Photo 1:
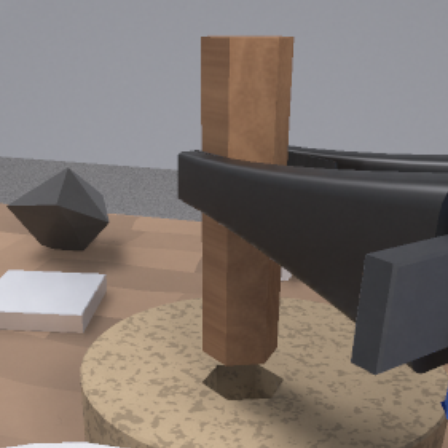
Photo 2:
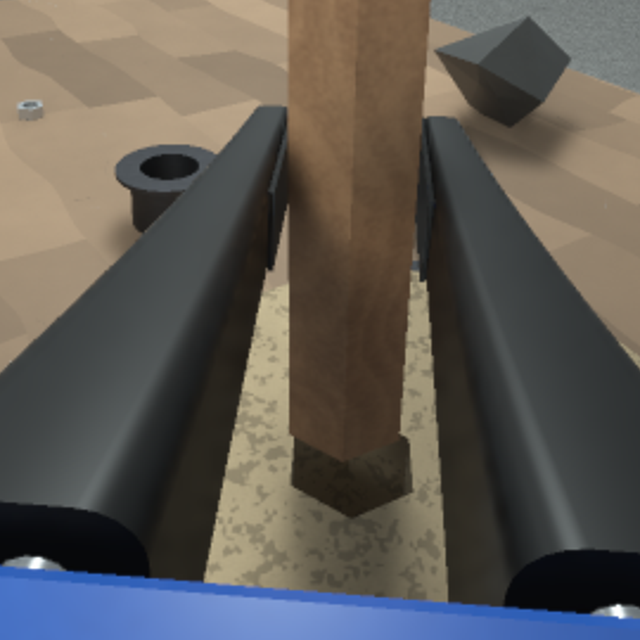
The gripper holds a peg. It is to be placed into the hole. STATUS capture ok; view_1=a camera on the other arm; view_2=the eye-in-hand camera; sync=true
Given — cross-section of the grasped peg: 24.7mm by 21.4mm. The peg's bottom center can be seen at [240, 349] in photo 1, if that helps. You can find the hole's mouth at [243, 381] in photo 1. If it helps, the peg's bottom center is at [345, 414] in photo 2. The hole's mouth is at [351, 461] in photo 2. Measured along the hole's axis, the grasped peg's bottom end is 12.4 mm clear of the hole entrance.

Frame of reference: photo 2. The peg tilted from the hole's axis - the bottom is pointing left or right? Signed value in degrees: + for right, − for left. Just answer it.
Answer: 2
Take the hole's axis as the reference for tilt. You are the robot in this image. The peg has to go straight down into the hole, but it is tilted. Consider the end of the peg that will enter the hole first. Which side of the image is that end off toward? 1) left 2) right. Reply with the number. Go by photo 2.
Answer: 2
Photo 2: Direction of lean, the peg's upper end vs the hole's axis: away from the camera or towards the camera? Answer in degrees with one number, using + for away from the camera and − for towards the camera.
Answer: 0
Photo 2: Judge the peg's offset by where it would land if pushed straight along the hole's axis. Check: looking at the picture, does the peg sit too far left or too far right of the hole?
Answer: Too far left
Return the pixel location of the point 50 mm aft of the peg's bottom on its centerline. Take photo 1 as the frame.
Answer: [243, 197]
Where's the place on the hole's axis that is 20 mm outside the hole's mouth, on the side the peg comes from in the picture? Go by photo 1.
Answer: [246, 327]
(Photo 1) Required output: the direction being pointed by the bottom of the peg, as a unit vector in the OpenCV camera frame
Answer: [0.00, 0.88, 0.48]
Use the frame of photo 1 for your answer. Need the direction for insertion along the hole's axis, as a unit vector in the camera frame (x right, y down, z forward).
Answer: [-0.03, 0.89, 0.46]
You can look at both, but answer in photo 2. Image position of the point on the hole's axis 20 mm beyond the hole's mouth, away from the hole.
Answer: [357, 385]
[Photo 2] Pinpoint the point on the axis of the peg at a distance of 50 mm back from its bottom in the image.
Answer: [352, 194]
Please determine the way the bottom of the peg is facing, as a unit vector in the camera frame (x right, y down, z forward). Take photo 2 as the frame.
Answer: [-0.02, 0.91, 0.41]
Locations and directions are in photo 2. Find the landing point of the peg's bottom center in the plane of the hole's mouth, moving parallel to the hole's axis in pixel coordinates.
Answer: [342, 460]
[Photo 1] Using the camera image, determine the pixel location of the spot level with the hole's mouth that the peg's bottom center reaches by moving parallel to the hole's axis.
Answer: [238, 382]
